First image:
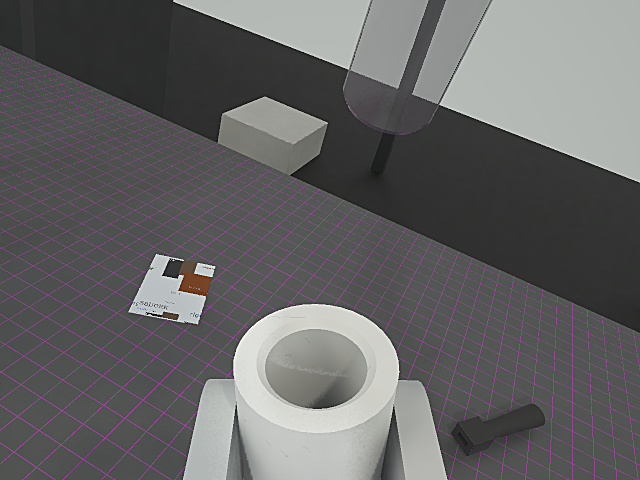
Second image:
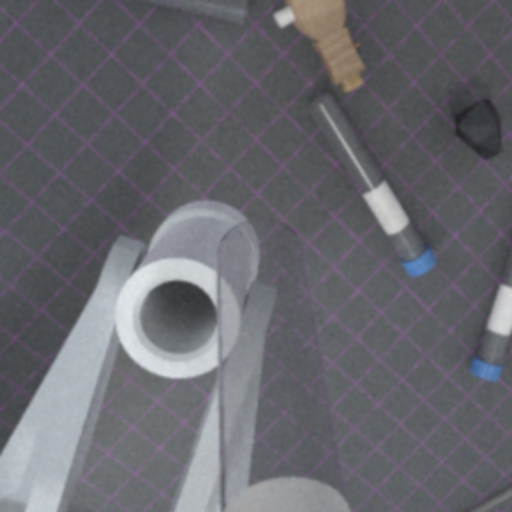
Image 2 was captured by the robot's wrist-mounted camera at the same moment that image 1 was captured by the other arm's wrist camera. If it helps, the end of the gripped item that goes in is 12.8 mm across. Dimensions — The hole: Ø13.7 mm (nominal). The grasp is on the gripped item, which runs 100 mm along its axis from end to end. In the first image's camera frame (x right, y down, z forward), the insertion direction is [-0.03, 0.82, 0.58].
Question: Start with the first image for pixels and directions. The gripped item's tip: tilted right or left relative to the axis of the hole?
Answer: Left
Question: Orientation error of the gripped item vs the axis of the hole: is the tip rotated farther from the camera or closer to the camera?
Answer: Farther
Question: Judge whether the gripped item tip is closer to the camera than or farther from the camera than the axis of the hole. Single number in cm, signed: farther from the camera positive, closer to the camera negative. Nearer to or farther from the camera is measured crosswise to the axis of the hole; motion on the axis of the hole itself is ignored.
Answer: 2.22
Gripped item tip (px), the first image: [386, 105]
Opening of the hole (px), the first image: [316, 360]
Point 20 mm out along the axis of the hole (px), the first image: [321, 236]
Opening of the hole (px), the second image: [177, 319]
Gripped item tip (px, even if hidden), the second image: [260, 254]
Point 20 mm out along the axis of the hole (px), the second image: [162, 354]
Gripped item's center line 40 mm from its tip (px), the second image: [279, 453]
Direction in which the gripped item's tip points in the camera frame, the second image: [-0.10, -0.57, 0.81]
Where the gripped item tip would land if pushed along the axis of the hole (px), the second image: [265, 222]
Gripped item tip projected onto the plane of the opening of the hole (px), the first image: [369, 262]
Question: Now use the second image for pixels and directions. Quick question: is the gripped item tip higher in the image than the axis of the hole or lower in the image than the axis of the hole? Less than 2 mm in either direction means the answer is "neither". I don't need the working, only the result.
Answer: Higher
